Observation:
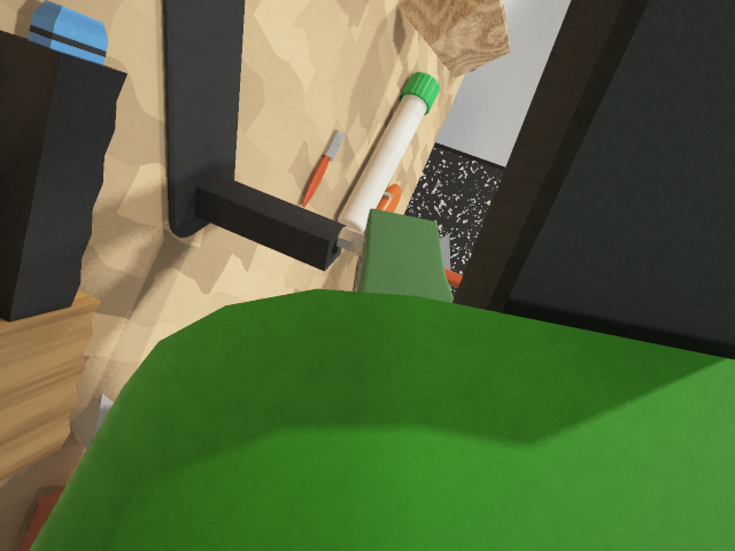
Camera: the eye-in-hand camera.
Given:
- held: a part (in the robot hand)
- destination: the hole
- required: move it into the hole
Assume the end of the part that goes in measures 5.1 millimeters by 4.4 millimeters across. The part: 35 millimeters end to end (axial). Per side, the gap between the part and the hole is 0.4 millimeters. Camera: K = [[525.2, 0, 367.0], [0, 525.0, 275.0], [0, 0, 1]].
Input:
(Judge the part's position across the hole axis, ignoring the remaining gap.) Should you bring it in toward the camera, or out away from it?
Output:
Out away from it

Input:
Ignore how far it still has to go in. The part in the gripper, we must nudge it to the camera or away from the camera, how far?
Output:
Away from the camera, 16 mm.

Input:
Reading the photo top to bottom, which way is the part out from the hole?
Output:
Toward the top
